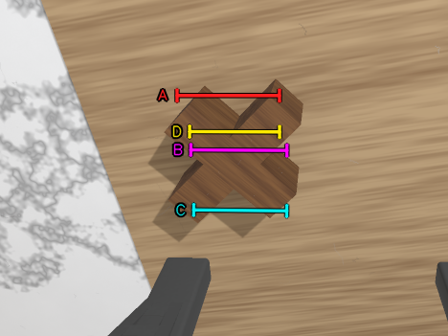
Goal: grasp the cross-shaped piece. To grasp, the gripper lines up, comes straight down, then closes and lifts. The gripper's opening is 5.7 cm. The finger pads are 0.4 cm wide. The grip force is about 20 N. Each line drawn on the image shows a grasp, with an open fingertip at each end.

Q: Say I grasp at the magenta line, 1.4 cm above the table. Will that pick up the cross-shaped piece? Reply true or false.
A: true
